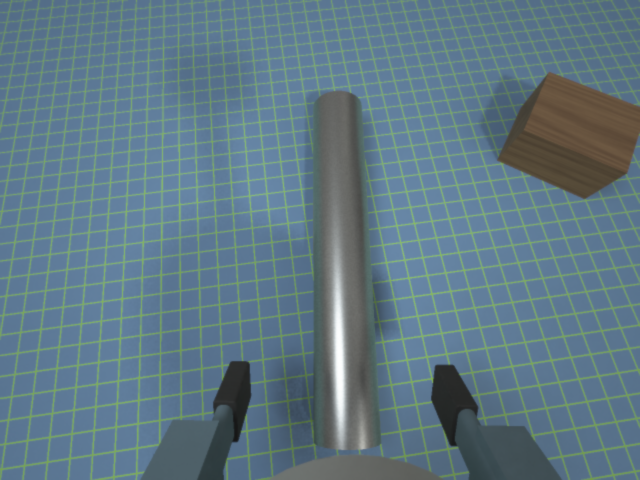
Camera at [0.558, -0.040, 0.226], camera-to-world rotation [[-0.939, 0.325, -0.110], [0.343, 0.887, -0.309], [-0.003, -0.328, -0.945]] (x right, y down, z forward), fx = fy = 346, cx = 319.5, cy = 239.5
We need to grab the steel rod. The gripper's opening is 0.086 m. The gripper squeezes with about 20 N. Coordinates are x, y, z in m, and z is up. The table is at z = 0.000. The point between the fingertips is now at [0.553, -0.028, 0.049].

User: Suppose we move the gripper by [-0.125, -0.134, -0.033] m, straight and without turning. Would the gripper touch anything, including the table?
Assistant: Yes.

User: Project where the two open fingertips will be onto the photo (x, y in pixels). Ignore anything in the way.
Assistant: [373, 126] and [493, 127]

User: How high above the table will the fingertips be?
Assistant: 0.017 m

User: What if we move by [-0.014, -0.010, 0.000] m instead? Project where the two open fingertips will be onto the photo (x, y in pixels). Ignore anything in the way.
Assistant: [272, 347] and [449, 350]

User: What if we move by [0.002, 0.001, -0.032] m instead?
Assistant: [258, 379] and [411, 381]

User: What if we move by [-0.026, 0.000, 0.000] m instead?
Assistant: [301, 359] and [480, 362]
